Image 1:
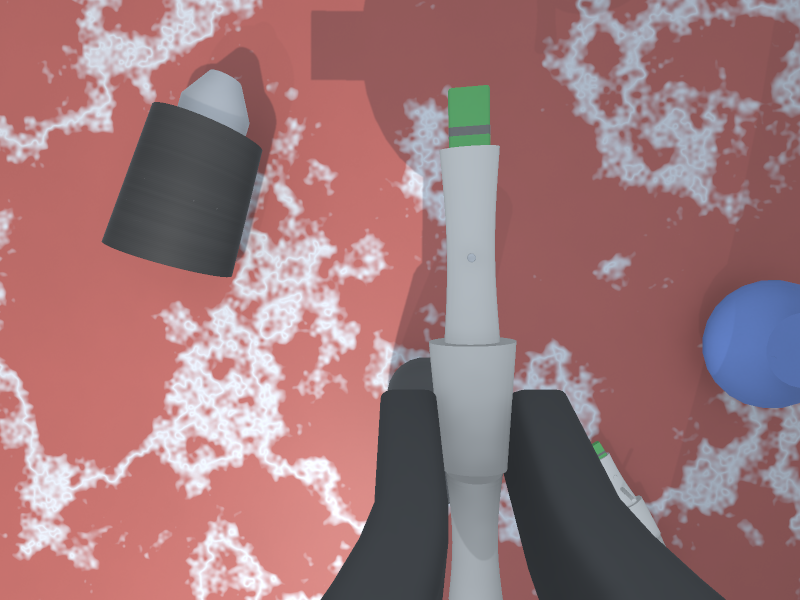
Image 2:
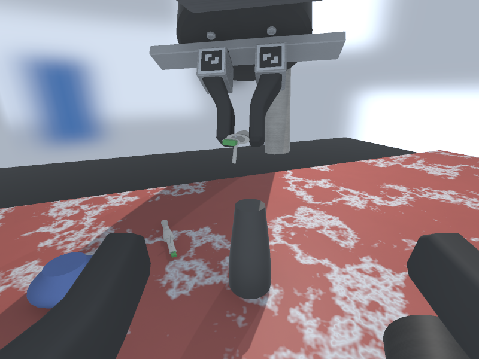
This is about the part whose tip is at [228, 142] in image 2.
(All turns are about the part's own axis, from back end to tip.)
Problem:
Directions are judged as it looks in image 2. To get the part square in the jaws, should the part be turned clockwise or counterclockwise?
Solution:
counterclockwise
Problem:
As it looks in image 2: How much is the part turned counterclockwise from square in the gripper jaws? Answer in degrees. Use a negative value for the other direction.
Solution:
-7
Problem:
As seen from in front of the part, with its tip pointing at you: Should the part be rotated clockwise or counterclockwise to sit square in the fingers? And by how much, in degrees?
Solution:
counterclockwise, 7°
